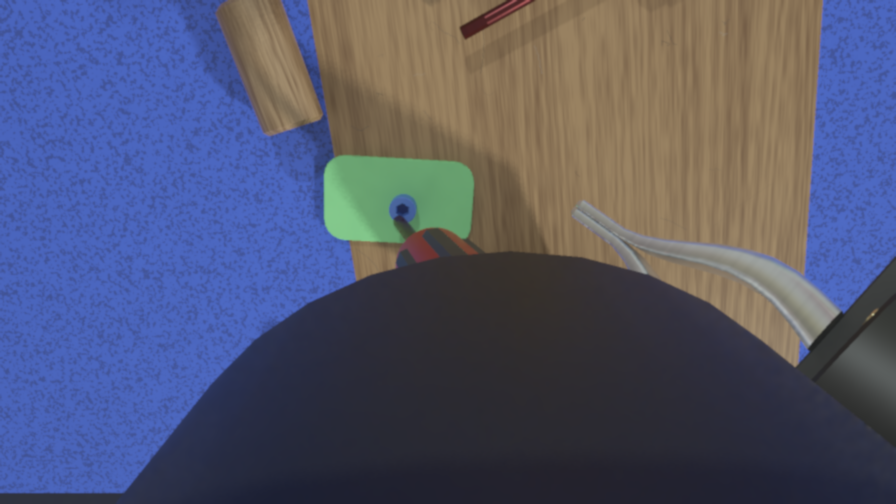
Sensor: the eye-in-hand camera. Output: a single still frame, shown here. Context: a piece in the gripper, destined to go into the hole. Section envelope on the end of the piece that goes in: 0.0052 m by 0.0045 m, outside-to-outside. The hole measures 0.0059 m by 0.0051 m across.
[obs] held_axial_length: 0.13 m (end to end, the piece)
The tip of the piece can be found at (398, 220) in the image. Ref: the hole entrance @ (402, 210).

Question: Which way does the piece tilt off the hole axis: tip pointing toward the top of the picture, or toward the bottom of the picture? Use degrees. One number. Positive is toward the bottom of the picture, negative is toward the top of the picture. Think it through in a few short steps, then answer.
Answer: Tip at (398, 220)
50 mm back along its center line: (419, 247)
If it were straight, that would be at (386, 256)
The difference has a component of 8.3 px toward the top of the picture
At about 2.85 px/mm, that's 8.3 / 2.85 = 2.9 mm
Its rear end leans asin(2.9 / 50) = 3° that way, so its tip points toward the bottom of the picture
Answer: 3

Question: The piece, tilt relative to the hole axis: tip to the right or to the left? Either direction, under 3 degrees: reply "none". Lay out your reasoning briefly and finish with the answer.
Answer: Tip at (398, 220)
50 mm back along its center line: (419, 247)
If it were straight, that would be at (386, 256)
The difference has a component of 33.3 px to the right
At about 2.98 px/mm, that's 33.3 / 2.98 = 11.2 mm
Its rear end leans asin(11.2 / 50) = 13° that way, so its tip points to the left
Answer: Left

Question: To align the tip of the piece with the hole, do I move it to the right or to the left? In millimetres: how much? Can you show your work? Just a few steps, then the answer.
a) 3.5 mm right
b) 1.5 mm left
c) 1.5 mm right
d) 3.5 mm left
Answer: Tip at (398, 220), hole at (402, 210)
Gap along the axis ≈ 0.8 mm
Pushed straight in, it lands at (399, 220)
Its miss has a component of 3.6 px to the left
Scale that way ≈ 2.39 px/mm
Offset = 3.6 / 2.39 = 1.5 mm
Answer: c

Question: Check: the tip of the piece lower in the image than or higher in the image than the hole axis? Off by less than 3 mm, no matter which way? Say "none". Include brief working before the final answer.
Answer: Tip at (398, 220), hole at (402, 210)
Gap along the axis ≈ 0.8 mm
Pushed straight in, it lands at (399, 220)
Its miss has a component of 9.8 px toward the bottom of the picture
Scale that way ≈ 2.33 px/mm
Offset = 9.8 / 2.33 = 4.2 mm
Answer: Lower
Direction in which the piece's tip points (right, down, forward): [-0.22, -0.23, 0.95]
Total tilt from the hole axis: 13 degrees
